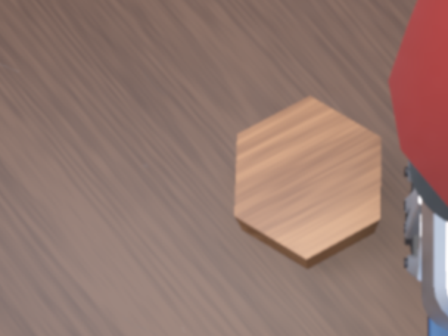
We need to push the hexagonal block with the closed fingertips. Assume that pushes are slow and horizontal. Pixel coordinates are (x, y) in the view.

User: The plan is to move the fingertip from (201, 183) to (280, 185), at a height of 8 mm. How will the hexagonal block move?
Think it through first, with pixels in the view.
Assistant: In the view, it goes mostly right.
The center of mass is at (308, 185). Projected to the push's height, it's at (308, 190).
The push's line passes through the center of mass.
Pushing right, through the center of mass, slides it with almost no turn.
Answer: It slides along with almost no turn.
